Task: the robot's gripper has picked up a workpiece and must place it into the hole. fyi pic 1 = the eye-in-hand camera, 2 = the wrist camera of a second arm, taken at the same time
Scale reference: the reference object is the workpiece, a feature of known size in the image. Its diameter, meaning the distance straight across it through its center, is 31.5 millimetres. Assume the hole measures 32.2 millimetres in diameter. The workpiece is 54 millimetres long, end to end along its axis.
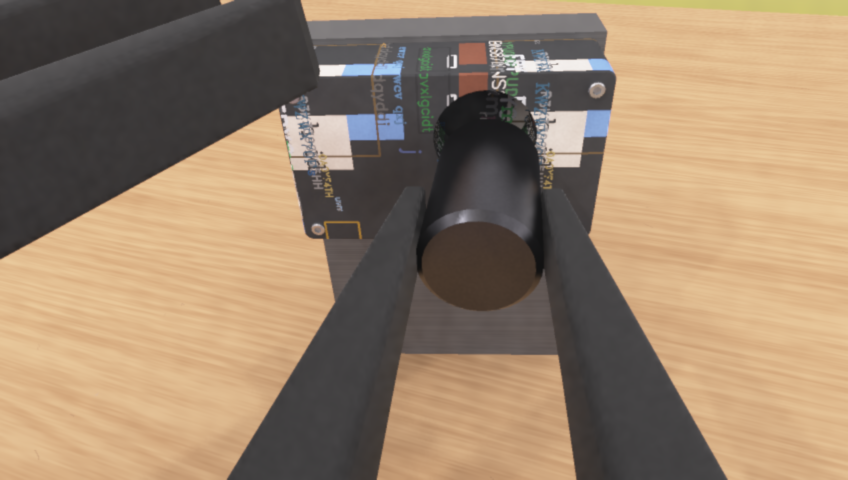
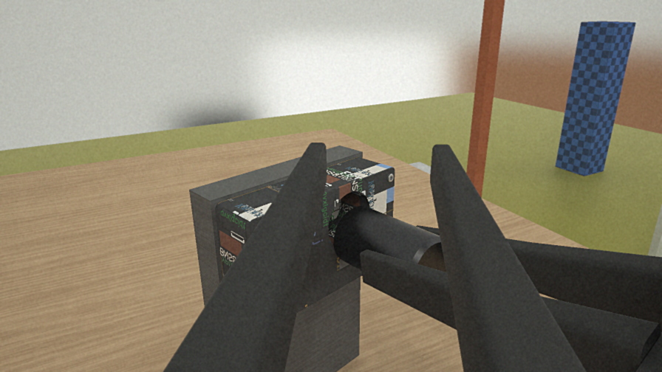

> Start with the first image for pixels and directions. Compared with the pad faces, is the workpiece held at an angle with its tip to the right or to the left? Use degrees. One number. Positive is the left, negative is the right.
-3
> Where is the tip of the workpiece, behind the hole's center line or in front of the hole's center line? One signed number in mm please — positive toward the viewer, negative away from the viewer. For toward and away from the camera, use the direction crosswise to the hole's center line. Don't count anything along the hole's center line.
-8
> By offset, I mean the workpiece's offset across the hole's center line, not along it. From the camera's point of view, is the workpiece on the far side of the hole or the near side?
The far side
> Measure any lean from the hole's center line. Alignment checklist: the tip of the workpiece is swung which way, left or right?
right
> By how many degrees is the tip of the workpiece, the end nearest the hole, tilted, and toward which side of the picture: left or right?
5° to the right
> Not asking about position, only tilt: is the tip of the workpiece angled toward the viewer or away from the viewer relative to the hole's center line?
Away
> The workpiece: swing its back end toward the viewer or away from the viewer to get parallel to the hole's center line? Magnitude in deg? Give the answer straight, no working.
Away, 3°
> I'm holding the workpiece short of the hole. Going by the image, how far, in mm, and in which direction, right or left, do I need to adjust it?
1 mm, left
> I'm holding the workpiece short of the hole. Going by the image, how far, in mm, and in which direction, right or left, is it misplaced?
1 mm, right
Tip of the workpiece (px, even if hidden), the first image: (488, 162)
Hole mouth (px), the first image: (484, 138)
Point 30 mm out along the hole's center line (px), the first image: (488, 191)
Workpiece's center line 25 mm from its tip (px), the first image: (484, 204)
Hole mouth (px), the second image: (350, 220)
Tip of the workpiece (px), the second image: (353, 232)
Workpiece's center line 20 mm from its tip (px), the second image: (380, 245)
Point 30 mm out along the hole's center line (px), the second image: (394, 239)
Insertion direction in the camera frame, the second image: [-0.70, -0.26, 0.67]
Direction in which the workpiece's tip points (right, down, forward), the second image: [-0.63, -0.24, 0.74]
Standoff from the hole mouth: 1 mm
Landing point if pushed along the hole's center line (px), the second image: (351, 232)
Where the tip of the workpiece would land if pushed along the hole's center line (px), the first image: (488, 160)
